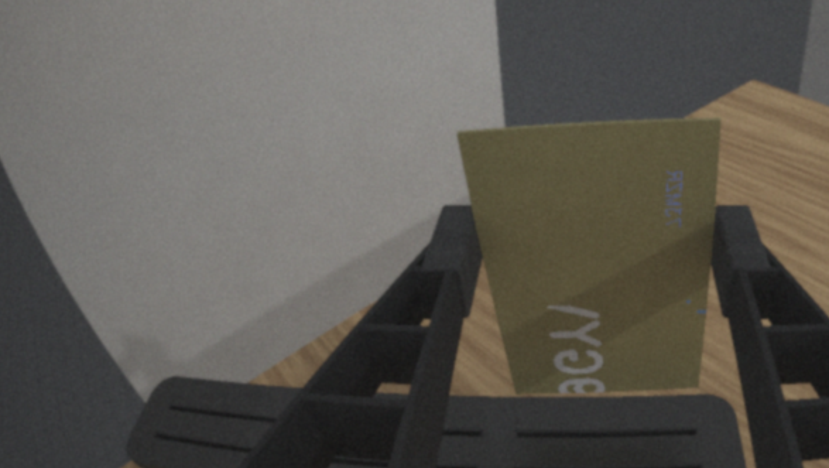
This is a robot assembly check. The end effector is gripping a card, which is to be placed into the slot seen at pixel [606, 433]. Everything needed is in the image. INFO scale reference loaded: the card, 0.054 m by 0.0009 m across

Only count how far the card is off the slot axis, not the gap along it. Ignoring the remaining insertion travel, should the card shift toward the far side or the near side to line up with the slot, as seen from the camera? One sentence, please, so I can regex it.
It should shift toward the near side.
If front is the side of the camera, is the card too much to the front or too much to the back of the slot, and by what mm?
Too much to the back, 6 mm.
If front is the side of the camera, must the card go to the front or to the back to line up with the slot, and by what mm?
To the front, 6 mm.
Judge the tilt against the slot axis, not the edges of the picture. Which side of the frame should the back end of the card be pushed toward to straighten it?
Right
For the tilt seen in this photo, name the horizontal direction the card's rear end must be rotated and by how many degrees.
Right, 3°
